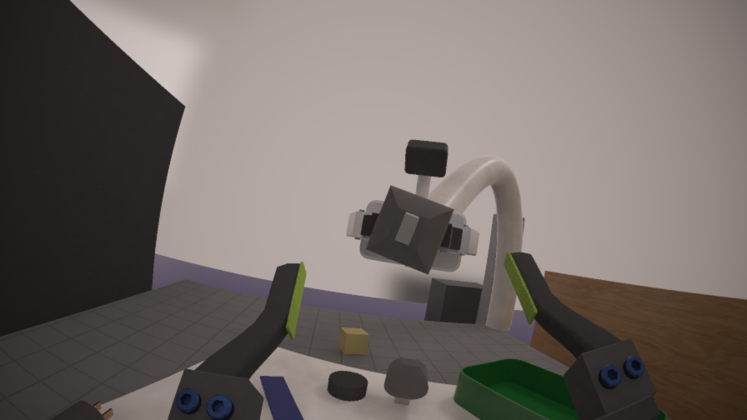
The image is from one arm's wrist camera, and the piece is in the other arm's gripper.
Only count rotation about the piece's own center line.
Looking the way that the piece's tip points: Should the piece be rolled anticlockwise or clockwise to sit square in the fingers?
clockwise
